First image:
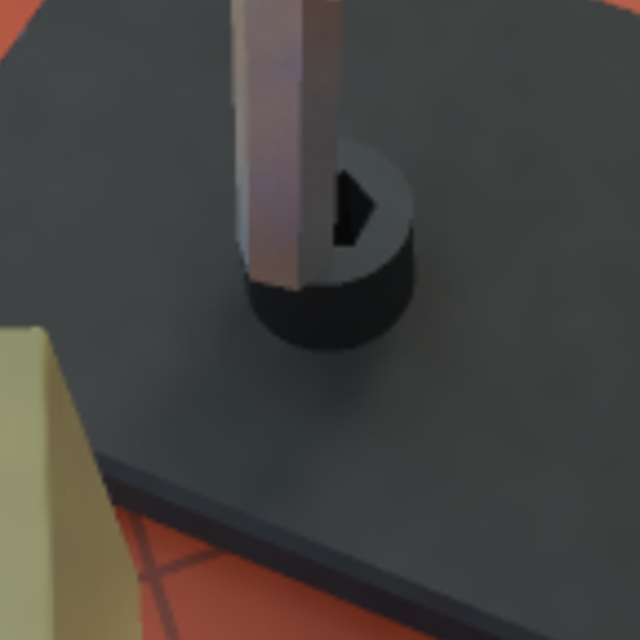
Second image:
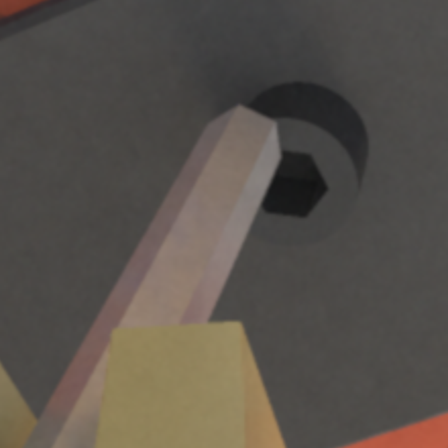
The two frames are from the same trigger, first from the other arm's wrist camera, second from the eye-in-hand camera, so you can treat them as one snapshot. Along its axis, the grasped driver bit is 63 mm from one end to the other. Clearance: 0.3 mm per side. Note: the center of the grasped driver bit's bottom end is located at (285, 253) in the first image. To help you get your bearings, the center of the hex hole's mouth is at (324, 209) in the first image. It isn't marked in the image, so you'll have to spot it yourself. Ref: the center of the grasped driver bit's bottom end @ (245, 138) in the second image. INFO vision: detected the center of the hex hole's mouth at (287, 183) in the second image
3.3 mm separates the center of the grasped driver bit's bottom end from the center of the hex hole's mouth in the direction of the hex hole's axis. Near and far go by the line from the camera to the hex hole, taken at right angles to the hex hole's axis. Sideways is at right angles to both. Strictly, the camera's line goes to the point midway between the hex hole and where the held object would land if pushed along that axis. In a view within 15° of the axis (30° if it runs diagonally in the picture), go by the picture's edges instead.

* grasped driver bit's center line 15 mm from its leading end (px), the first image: (286, 118)
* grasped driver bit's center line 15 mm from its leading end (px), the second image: (201, 225)
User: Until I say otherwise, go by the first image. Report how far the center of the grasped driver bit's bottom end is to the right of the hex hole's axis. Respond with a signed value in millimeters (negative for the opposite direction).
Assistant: -3.0
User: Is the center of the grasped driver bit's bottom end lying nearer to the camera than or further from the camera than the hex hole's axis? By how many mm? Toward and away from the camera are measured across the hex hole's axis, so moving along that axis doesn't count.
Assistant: 5.5 mm nearer
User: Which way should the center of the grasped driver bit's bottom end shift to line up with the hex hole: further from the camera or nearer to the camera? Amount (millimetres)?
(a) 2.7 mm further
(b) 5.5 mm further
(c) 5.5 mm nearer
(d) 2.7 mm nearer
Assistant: b
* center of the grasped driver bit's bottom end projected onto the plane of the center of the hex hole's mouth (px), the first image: (288, 280)
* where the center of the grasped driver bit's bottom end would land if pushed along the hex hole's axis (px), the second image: (252, 123)
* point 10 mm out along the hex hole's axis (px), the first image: (317, 124)
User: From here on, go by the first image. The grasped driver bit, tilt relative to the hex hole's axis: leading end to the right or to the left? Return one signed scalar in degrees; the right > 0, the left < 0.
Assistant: -4
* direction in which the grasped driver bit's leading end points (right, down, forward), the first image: [-0.07, 0.57, 0.82]
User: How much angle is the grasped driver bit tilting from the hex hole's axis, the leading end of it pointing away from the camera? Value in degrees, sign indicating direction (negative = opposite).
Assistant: 0
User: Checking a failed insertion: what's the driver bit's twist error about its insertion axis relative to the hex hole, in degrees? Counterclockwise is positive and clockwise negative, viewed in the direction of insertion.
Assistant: -19°
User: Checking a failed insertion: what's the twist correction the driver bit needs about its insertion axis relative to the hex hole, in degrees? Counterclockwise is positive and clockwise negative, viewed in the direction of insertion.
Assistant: 19°
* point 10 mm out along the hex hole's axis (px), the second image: (268, 234)
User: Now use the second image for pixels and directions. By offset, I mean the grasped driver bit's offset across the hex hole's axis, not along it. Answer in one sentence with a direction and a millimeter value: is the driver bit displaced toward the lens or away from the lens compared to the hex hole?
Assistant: It is displaced 4.1 mm toward the lens.
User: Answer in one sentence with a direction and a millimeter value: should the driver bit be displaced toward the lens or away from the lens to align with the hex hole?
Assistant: It should be displaced 4.1 mm away from the lens.
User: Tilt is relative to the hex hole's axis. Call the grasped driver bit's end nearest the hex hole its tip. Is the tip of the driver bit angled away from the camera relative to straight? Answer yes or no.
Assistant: no
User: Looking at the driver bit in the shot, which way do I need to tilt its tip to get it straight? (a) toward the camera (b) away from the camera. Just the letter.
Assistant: b
